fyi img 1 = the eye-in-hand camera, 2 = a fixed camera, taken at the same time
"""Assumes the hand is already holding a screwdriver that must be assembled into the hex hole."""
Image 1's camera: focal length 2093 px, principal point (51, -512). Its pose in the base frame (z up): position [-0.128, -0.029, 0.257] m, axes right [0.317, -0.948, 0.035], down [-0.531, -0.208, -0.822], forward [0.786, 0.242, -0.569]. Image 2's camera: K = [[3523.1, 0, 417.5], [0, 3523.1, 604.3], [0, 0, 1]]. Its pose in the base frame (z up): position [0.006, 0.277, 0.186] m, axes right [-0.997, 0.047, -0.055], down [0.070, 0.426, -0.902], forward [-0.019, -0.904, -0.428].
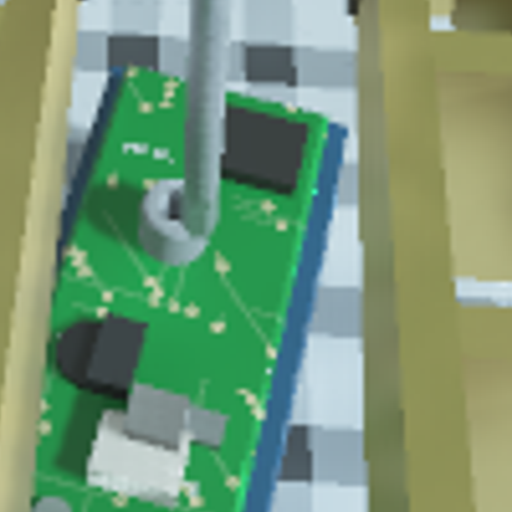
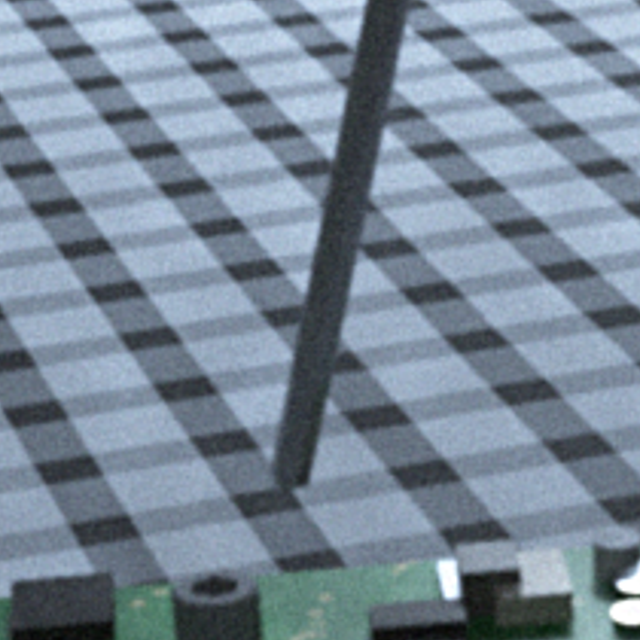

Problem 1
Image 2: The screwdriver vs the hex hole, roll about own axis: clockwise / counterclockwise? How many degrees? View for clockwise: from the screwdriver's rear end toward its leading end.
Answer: Can't tell exactly from this view: somewhere between 6° counterclockwise and 40° counterclockwise. I'd look again from closer, or from another side.
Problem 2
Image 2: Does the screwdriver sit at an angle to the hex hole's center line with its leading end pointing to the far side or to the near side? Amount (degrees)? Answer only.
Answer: 1° to the near side
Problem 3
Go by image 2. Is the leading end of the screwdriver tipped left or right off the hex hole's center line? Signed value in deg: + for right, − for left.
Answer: -15
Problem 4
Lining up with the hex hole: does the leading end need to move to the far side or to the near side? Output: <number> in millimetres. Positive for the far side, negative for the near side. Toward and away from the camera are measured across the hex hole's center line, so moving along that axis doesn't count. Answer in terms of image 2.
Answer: -4
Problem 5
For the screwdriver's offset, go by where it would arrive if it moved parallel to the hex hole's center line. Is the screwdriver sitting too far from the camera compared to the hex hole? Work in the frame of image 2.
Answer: Yes
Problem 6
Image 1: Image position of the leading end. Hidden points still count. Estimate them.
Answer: (198, 223)
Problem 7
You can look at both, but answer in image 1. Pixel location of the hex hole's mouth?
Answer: (176, 205)
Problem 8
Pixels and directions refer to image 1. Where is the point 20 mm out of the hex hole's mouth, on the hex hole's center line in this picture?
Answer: (189, 87)
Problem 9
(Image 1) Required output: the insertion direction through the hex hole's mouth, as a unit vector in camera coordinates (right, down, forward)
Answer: [-0.04, 0.82, 0.57]
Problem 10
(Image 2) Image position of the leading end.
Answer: (288, 482)
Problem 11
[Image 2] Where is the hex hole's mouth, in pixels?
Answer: (214, 586)
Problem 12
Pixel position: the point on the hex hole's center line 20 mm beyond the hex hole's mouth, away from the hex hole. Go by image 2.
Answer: (195, 372)
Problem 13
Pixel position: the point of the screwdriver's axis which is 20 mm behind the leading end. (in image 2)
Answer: (333, 267)
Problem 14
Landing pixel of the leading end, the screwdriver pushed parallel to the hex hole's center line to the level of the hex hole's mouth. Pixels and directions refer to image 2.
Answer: (294, 562)
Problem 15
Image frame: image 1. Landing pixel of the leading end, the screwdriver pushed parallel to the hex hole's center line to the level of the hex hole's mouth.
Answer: (193, 267)
